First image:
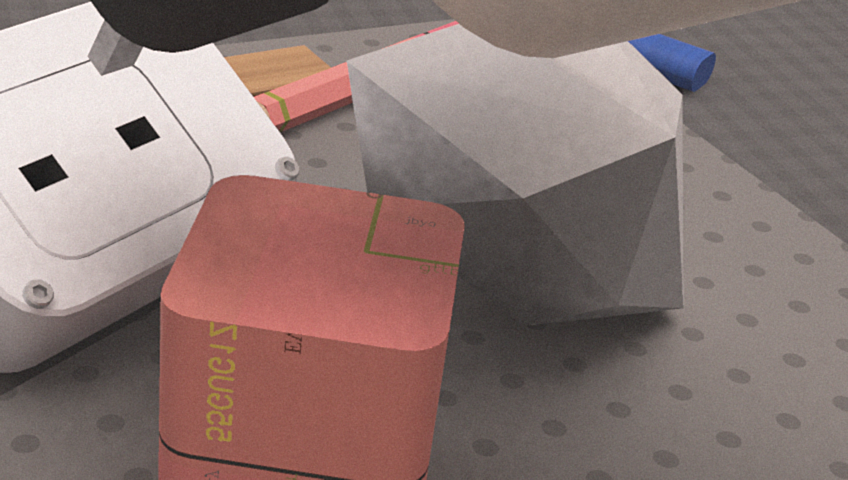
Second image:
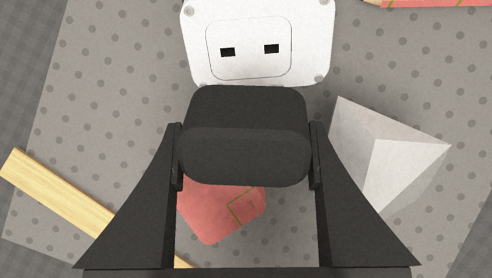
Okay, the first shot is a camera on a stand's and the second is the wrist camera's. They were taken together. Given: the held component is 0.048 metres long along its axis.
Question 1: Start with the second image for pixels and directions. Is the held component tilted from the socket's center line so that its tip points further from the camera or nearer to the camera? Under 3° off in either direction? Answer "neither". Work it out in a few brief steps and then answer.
If it were straight, the held component would be seen about 35° from end-on
It's seen about 31° from end-on
Its tail end leans 35 - 31 = 4° nearer to the camera, so its tip points further from the camera
=> Further
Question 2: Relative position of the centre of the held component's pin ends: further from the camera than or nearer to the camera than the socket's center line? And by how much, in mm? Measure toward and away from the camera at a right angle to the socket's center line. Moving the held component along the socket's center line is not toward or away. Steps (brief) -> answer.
The second image: tip at [250, 87], socket at [249, 50]
The first image: tip at [165, 45], socket at [92, 152]
Let g be the gap along the axis, d the offset away from the second image's camera, and s the offset to the right in the second image
s ≈ -0.2 mm
In the second image it looks 15.3 mm out along the axis: 0.48 g + 0.88 d = 15.3
In the first image it looks 20.9 mm out along the axis: 0.64 g - 0.35 d + 0.69 s = 20.9
Solving: g = 32.6 mm, d = -0.4 mm
=> 0.4 mm nearer
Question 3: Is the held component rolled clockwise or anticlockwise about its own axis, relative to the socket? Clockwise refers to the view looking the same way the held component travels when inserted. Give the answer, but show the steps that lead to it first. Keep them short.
Across its tip, its midline runs from [217, 86] to [283, 88]
Matched to the socket, that would run from [218, 88] to [283, 86]
So it's rolled about 4° clockwise
=> Clockwise
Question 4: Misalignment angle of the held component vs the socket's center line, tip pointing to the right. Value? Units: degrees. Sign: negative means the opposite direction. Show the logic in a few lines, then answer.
Tip at [250, 87]
30 mm back along its center line: [246, 129]
If it were straight, that would be at [252, 134]
The difference has a component of 5.6 px to the left
At about 2.73 px/mm, that's 5.6 / 2.73 = 2.1 mm
Its tail end leans asin(2.1 / 30) = 4° that way, so its tip points to the right
=> 4
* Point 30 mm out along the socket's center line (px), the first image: [161, 56]
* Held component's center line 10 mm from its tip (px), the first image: [185, 6]
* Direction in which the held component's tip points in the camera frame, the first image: [-0.46, 0.50, 0.73]
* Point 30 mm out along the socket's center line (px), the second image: [250, 84]
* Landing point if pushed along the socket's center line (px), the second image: [249, 49]
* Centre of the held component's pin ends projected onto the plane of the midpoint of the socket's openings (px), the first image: [90, 150]
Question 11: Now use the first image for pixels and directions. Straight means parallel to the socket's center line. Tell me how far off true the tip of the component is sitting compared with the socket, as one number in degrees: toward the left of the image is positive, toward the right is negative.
-5°
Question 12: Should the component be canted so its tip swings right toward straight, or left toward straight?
Left
